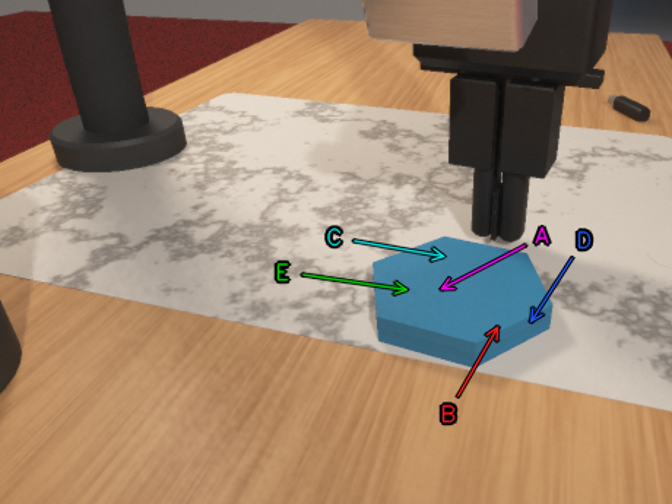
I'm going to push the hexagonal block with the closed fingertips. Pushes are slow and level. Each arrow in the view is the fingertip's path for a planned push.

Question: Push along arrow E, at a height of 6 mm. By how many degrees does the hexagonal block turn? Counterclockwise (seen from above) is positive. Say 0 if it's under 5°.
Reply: 0
